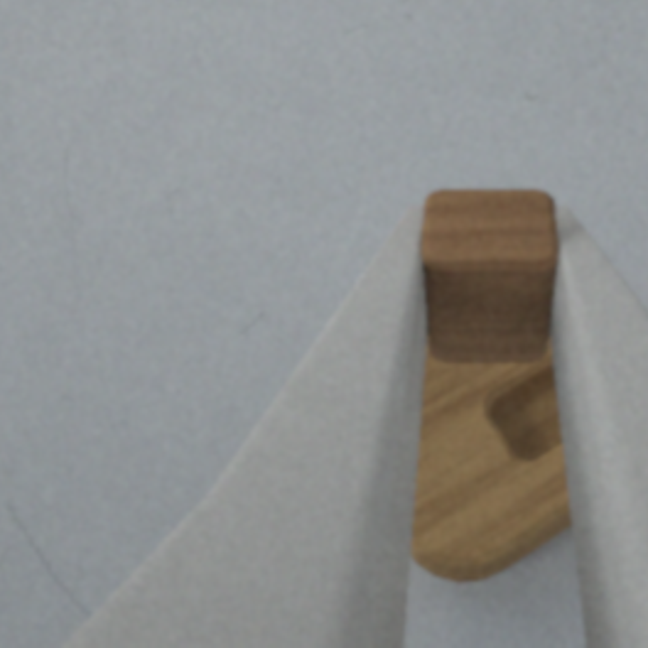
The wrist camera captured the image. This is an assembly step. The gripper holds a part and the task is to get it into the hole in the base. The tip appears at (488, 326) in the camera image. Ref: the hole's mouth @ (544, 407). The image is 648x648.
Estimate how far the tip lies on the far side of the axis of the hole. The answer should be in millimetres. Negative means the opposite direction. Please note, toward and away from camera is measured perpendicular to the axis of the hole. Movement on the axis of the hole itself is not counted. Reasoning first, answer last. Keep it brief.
Tip at (488, 326), hole at (544, 407)
Gap along the axis ≈ 42.0 mm
Pushed straight in, it lands at (498, 465)
Its miss has a component of 58.0 px to the near side
Scale that way ≈ 6.17 px/mm
Offset = 58.0 / 6.17 = 9.4 mm
Final answer: -9.4
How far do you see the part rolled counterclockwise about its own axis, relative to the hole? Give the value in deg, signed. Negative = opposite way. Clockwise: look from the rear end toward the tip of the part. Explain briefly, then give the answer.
Across its tip, its midline runs from (436, 326) to (539, 326)
Matched to the hole, that would run from (442, 350) to (531, 302)
So it's rolled about 31° clockwise
Final answer: -31
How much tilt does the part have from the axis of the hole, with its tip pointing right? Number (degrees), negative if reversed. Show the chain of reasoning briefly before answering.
Tip at (488, 326)
20 mm back along its center line: (489, 236)
If it were straight, that would be at (481, 231)
The difference has a component of 8.7 px right
At about 9.09 px/mm, that's 8.7 / 9.09 = 1.0 mm
Its rear end leans asin(1.0 / 20) = 3° that way, so its tip points left
Final answer: -3
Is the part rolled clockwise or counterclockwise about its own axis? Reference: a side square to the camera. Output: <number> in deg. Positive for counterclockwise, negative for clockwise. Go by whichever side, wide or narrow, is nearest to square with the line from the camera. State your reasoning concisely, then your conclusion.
Across its tip, its midline runs from (436, 326) to (539, 326)
Square to the camera, that would run from (436, 324) to (540, 327)
So it's rolled about 1° counterclockwise
Final answer: 1
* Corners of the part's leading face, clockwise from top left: (437, 294), (538, 294), (541, 359), (435, 359)
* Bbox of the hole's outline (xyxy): [482, 353, 607, 465]
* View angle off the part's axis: 28°
